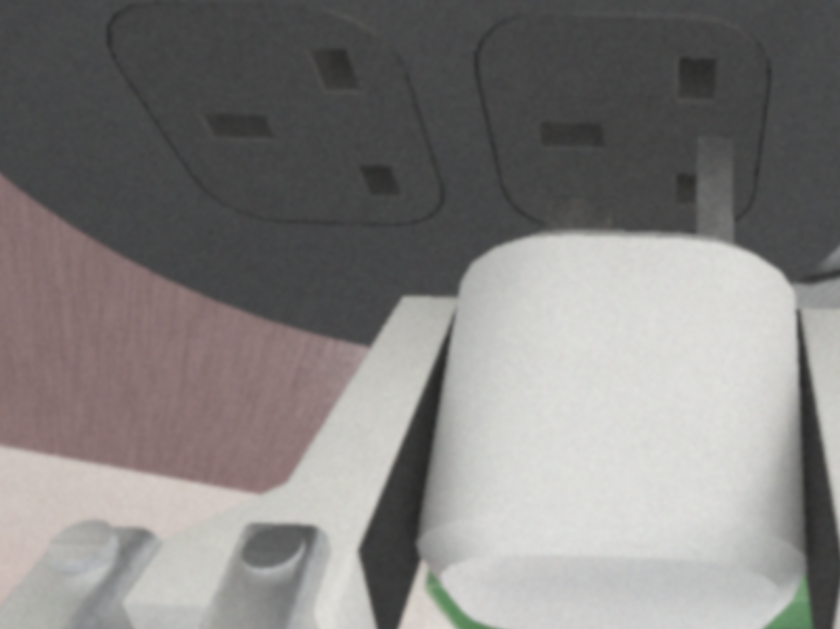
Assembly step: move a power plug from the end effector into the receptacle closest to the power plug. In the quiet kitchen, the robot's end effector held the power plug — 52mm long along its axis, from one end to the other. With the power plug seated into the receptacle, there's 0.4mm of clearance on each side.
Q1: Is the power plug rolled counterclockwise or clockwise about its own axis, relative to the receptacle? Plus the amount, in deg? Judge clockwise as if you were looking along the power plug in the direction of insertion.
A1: 0 degrees
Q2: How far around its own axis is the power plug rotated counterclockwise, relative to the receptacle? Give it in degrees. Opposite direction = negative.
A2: 0
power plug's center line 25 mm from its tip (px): (627, 375)
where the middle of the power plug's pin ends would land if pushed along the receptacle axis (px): (641, 134)
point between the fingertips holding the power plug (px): (629, 351)
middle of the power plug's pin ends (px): (637, 207)
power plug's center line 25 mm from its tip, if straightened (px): (627, 375)
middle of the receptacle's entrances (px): (625, 138)
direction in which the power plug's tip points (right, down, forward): [0.04, -0.87, 0.50]
